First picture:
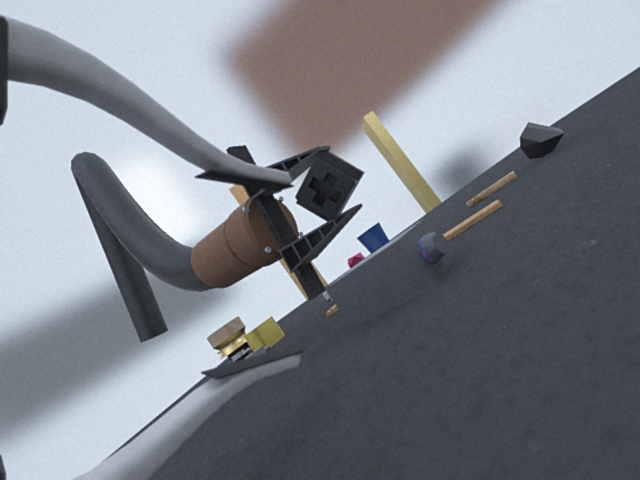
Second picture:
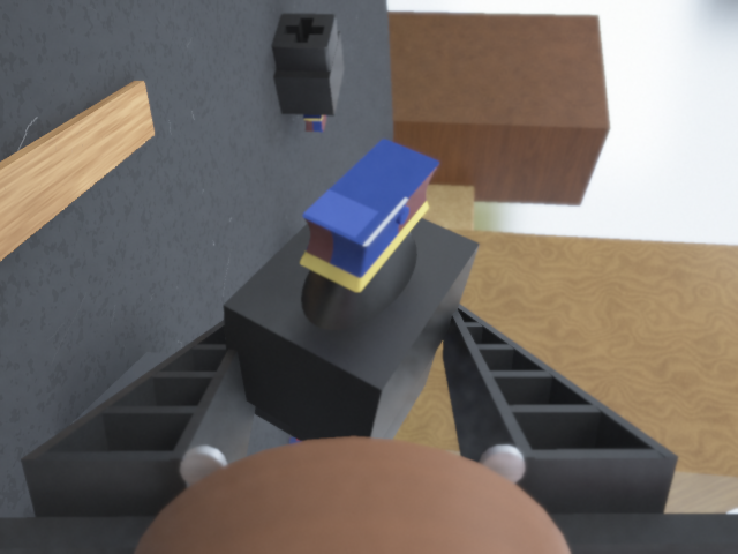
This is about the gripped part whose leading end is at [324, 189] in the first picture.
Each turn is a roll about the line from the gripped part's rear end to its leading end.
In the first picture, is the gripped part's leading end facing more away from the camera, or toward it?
toward
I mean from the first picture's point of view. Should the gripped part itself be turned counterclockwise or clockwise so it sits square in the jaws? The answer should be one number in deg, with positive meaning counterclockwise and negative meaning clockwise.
-30
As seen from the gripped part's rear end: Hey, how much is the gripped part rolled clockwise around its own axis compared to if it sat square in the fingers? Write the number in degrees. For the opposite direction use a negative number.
30
